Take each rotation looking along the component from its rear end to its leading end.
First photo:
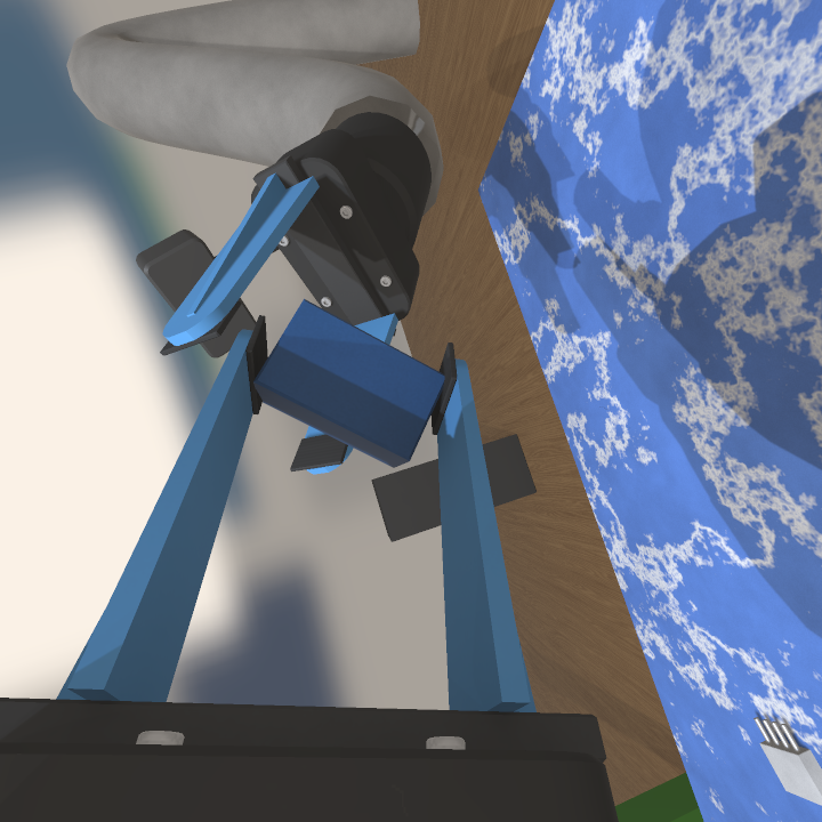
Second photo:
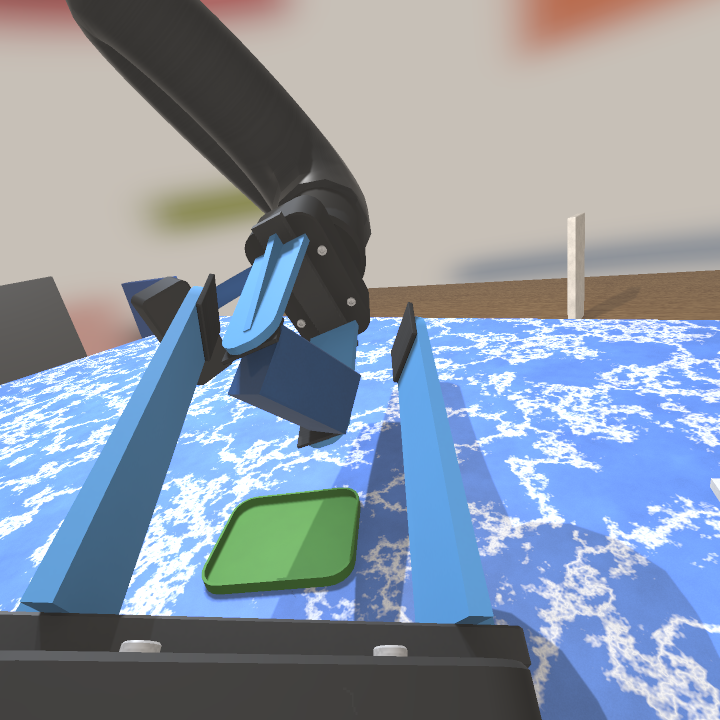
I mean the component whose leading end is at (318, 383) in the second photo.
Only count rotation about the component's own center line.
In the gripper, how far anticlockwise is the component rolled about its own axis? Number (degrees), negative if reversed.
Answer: -20
